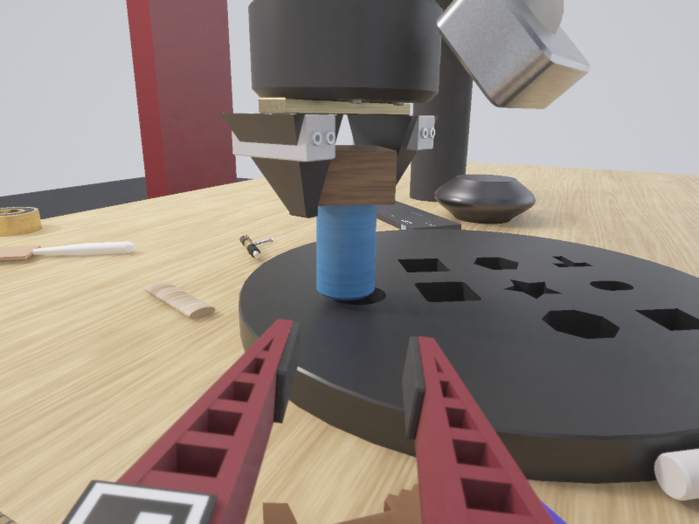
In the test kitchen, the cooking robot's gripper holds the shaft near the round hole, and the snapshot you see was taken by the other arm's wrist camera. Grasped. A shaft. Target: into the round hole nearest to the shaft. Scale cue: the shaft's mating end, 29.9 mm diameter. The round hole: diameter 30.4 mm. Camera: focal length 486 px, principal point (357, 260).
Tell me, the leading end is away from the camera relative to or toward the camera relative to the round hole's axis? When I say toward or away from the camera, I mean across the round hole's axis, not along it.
Toward

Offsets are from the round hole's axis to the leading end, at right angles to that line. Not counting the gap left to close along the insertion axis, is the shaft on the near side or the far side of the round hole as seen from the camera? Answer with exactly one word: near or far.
near

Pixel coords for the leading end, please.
(345, 291)

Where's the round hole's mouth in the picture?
(357, 294)

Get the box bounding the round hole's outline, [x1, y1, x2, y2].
[329, 284, 385, 305]

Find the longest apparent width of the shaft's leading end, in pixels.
50 px

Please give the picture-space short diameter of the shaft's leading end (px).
18 px

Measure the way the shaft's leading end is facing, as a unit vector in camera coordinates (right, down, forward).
[-0.02, 0.96, 0.29]

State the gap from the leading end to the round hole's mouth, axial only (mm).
4.4 mm

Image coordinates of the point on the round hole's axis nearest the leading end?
(357, 286)

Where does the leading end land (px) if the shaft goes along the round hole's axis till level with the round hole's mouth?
(345, 299)
